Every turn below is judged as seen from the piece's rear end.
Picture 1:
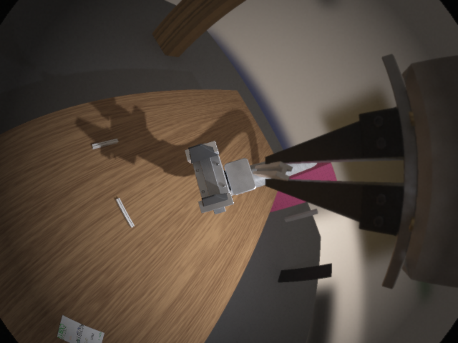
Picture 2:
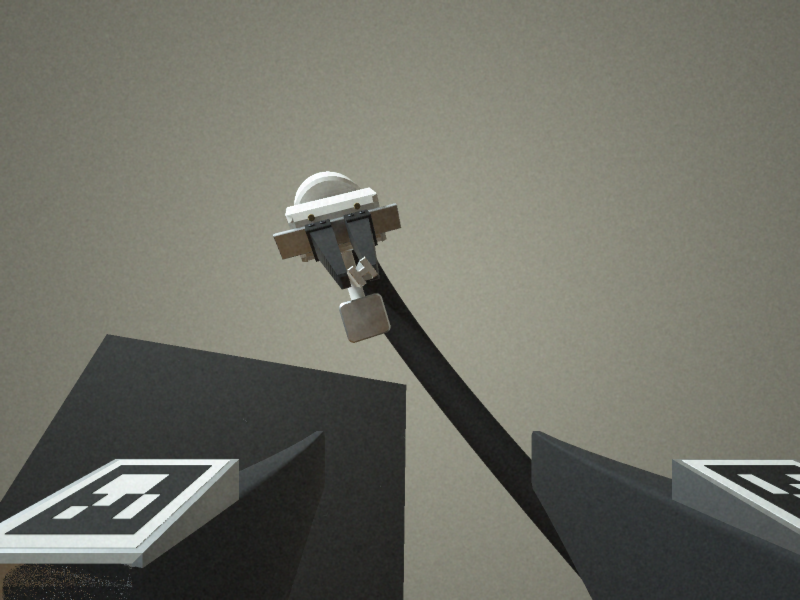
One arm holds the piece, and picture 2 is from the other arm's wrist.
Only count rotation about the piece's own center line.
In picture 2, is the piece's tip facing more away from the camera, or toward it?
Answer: Toward
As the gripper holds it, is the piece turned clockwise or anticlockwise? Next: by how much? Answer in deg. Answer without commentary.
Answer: 21° clockwise
